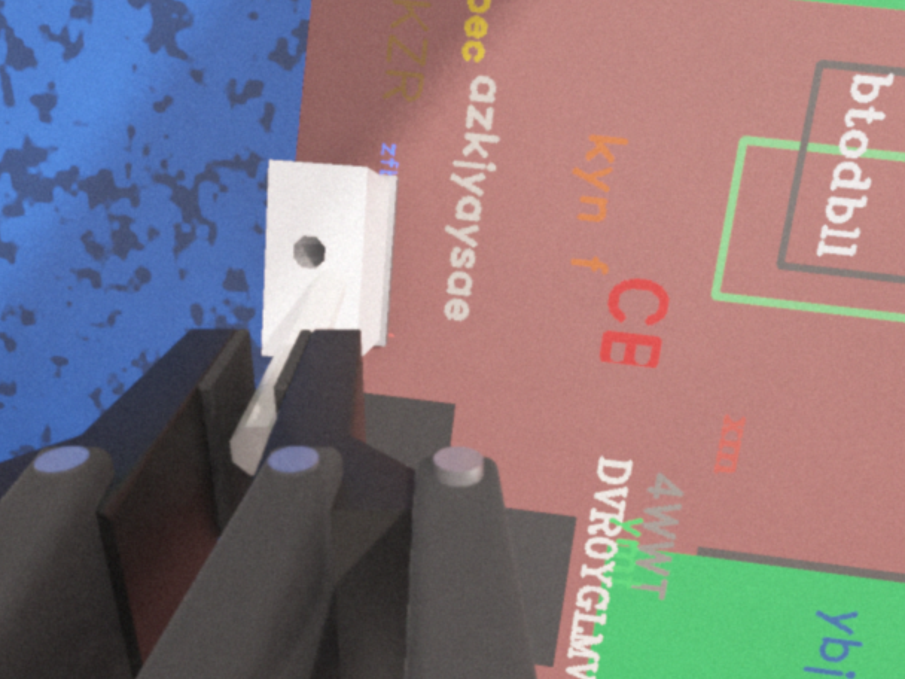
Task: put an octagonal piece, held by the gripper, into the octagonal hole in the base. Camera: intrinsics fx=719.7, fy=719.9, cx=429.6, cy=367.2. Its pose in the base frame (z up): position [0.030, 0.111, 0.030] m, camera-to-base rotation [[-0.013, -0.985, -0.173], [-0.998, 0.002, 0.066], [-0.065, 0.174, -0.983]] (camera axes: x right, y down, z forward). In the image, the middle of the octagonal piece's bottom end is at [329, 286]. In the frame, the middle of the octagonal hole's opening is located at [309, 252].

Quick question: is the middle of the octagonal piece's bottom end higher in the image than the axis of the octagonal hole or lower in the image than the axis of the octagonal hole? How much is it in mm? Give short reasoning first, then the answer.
Tip at [329, 286], octagonal hole at [309, 252]
Gap along the axis ≈ 3.0 mm
Pushed straight in, it lands at [332, 285]
Its miss has a component of 33.0 px toward the bottom of the picture
Scale that way ≈ 4.34 px/mm
Offset = 33.0 / 4.34 = 7.6 mm
Final answer: 7.6 mm lower
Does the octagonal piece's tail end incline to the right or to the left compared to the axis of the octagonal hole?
right
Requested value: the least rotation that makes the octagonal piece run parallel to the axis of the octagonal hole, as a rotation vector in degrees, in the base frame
[-3, 14, 0]
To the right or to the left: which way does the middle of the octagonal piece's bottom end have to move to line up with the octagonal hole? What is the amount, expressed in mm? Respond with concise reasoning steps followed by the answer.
Tip at [329, 286], octagonal hole at [309, 252]
Gap along the axis ≈ 3.0 mm
Pushed straight in, it lands at [332, 285]
Its miss has a component of 22.6 px to the right
Scale that way ≈ 4.25 px/mm
Offset = 22.6 / 4.25 = 5.3 mm
Final answer: 5.3 mm left
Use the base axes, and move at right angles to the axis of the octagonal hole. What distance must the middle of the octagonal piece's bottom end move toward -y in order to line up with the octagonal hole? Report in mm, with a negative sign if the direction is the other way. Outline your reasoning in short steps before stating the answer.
Move to the right ≈ -5.3 mm, along [-0.01, -1.00, 0.00]
Move toward the bottom of the picture ≈ -7.6 mm, along [-1.00, 0.01, 0.00]
y: -5.3 × -1.0 + -7.6 × 0.01 = 5.2 mm
Final answer: -5.2
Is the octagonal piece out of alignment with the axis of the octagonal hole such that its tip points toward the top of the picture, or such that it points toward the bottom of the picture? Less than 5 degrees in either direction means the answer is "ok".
up
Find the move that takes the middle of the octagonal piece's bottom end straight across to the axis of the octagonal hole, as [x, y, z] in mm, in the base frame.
[7.7, 5.2, 0.0]
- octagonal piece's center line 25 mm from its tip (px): [313, 324]
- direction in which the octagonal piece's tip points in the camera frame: [0.00, -0.40, 0.92]
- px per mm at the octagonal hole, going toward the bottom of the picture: 4.4
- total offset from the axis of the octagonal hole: 9.3 mm
